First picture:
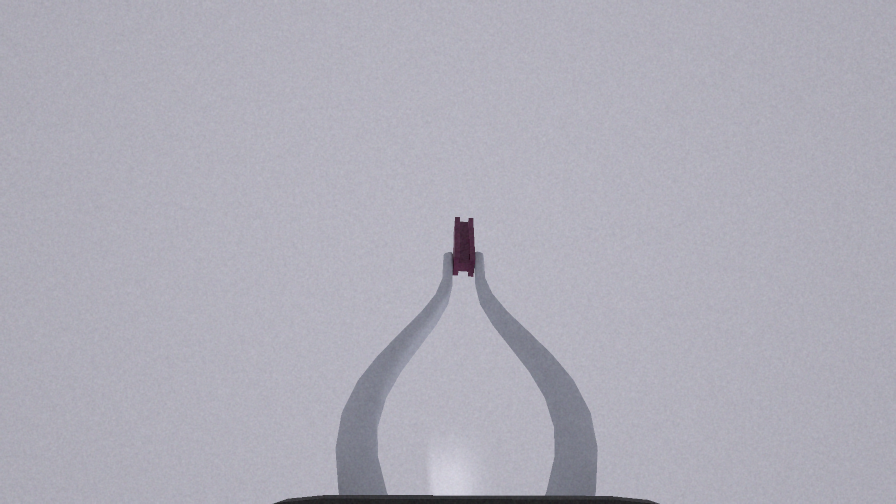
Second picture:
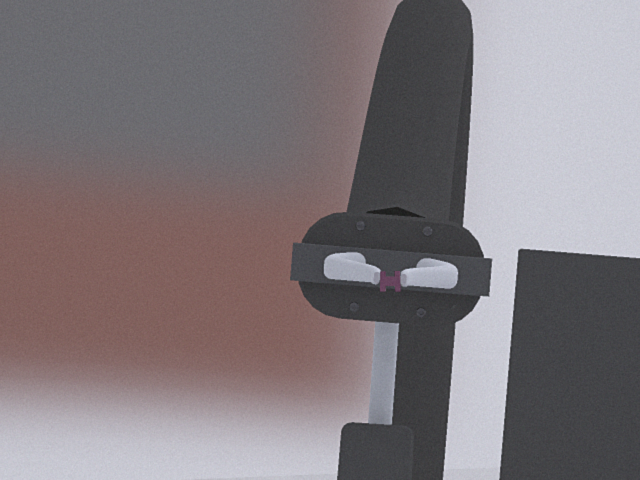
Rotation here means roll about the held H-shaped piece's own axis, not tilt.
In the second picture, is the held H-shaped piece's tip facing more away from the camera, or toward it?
Toward
